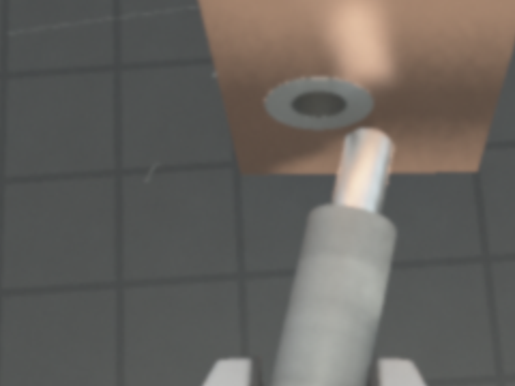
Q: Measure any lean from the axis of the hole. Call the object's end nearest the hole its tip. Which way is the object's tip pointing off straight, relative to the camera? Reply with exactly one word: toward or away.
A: away

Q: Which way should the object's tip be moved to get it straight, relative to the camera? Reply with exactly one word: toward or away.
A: toward

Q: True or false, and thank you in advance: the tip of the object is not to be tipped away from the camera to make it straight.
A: True

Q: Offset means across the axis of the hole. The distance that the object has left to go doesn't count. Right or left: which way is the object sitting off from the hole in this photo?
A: right

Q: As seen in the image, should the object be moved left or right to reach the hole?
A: Left

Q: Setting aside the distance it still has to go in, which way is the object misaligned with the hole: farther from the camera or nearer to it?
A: Farther

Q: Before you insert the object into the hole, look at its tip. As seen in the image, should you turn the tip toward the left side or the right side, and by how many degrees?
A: The left side, 12 degrees

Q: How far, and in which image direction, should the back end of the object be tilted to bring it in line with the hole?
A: 12° to the right
